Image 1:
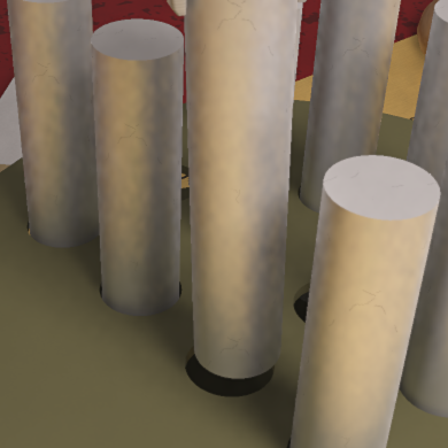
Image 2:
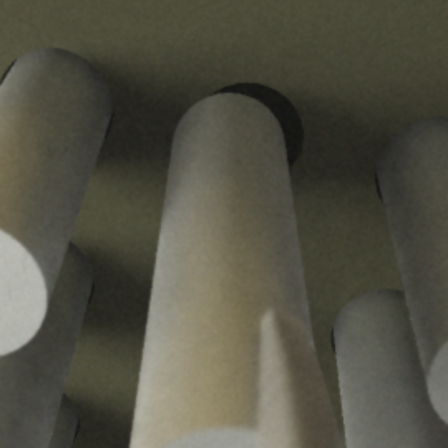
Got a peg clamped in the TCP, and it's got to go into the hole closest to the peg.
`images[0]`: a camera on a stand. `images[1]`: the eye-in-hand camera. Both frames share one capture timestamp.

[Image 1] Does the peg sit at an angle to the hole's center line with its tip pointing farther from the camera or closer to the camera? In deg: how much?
Farther, 1.1°
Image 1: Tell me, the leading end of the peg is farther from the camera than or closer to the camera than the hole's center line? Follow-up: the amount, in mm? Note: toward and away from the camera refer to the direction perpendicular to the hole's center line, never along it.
Closer, 3.1 mm
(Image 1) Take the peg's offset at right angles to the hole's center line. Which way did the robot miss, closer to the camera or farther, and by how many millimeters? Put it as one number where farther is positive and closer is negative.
-3.1 mm
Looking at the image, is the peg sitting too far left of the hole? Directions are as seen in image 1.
No
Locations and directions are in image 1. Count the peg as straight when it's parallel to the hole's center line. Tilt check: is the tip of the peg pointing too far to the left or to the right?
right
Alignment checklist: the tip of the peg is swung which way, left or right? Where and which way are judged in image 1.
right
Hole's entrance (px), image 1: [229, 364]
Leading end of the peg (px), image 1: [237, 347]
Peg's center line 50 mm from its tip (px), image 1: [239, 174]
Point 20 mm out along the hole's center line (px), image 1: [233, 303]
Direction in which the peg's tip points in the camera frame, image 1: [0.03, 0.77, 0.64]
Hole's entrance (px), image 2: [246, 140]
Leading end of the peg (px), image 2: [228, 150]
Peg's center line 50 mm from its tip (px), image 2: [228, 263]
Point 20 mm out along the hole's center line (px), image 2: [245, 181]
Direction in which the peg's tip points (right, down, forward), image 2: [0.02, -0.57, 0.82]
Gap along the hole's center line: 9.0 mm
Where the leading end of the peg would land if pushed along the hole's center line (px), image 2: [229, 133]
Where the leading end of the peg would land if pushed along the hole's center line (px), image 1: [235, 373]
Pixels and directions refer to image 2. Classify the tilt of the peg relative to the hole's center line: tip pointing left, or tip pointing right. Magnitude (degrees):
Left, 1.2°
